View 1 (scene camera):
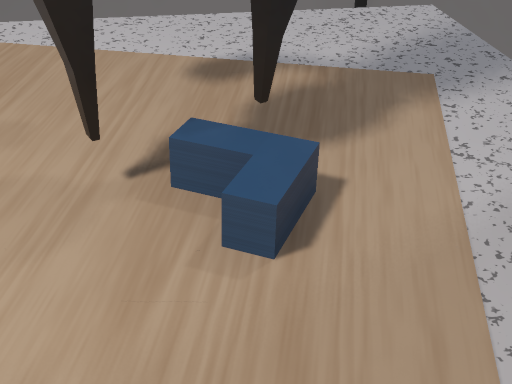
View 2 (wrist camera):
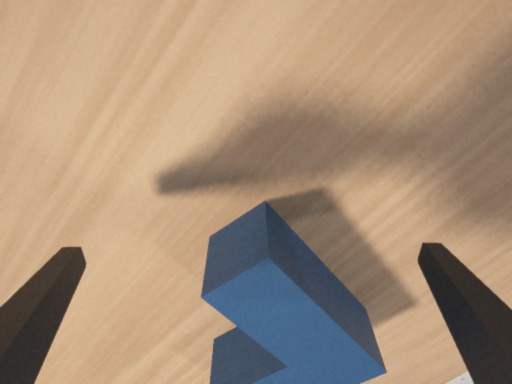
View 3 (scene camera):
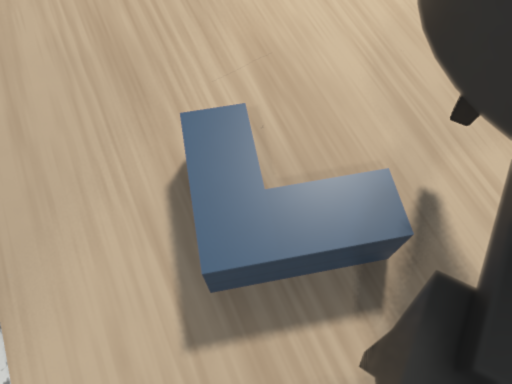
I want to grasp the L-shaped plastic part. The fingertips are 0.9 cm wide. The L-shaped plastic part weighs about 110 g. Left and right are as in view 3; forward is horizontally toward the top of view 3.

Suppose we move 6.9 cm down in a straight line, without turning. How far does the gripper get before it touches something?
About 3.3 cm
